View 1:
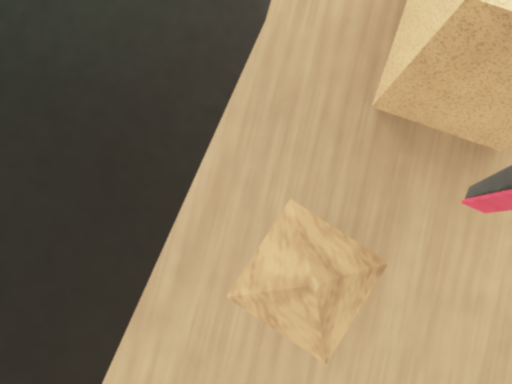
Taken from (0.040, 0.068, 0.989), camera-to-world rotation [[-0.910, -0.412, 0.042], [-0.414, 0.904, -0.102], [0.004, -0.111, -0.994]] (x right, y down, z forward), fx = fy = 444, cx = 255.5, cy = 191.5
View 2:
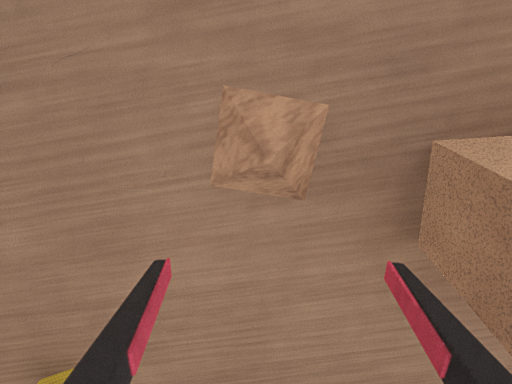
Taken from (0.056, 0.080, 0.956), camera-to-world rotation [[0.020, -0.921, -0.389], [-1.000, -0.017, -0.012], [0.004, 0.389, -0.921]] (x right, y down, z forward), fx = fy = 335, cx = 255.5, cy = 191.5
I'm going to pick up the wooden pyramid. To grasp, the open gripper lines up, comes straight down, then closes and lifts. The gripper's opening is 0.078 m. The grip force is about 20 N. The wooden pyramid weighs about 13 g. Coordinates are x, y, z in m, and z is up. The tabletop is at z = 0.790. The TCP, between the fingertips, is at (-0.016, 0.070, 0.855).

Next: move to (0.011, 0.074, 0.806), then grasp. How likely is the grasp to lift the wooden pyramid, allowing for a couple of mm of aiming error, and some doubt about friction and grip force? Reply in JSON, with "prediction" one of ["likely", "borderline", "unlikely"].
{"prediction": "unlikely"}

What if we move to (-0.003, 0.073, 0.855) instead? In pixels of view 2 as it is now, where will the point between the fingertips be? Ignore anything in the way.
(272, 235)

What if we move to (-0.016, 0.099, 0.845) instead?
(203, 251)

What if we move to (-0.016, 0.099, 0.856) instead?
(200, 269)

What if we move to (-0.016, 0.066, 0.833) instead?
(284, 235)
